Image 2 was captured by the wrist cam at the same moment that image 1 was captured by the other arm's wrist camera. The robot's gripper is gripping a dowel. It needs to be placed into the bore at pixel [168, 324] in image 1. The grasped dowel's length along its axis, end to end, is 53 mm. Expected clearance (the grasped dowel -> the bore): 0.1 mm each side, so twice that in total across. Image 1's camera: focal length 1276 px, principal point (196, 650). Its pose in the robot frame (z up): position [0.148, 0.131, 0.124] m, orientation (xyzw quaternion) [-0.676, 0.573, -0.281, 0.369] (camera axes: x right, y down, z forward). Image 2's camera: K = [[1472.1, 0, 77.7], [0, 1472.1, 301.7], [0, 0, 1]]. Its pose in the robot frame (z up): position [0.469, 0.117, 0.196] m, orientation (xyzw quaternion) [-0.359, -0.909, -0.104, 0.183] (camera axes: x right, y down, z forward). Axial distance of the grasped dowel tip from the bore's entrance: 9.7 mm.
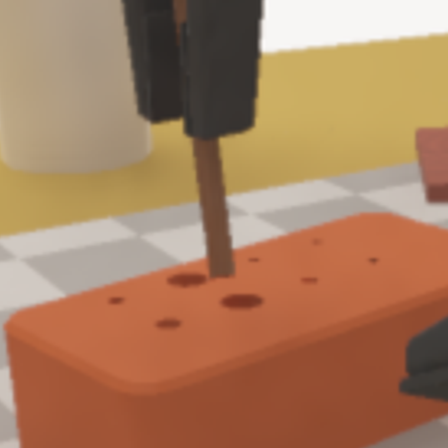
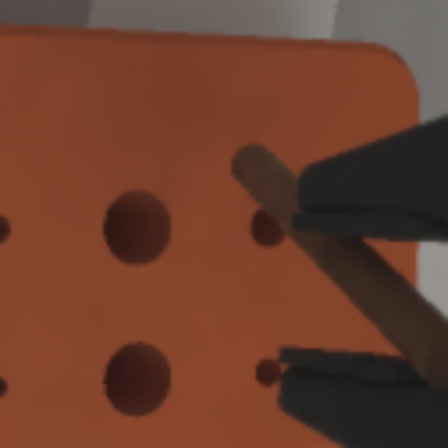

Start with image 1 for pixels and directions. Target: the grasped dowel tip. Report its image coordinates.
(223, 276)
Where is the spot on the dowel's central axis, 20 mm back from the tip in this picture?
(209, 172)
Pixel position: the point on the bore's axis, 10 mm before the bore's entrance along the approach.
(166, 275)
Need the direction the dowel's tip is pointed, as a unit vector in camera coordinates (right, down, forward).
[0.14, 0.97, 0.21]
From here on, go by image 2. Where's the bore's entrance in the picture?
(269, 226)
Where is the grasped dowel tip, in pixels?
(251, 164)
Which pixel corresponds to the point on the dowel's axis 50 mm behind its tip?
(435, 347)
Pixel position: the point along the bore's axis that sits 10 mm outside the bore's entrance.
(311, 227)
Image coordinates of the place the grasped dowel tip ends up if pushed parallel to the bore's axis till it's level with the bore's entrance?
(212, 166)
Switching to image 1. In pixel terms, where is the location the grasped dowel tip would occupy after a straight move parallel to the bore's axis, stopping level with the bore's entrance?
(224, 323)
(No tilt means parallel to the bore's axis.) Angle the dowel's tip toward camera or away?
away
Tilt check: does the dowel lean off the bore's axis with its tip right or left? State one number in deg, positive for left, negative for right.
-5
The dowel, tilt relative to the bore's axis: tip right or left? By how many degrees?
right, 5°
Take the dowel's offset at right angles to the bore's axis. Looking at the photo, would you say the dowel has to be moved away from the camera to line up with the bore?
Yes
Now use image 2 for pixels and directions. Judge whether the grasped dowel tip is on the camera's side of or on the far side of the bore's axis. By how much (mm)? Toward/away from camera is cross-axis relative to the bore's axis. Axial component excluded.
camera's side, 8.3 mm
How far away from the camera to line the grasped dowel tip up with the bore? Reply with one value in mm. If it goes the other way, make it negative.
8.3
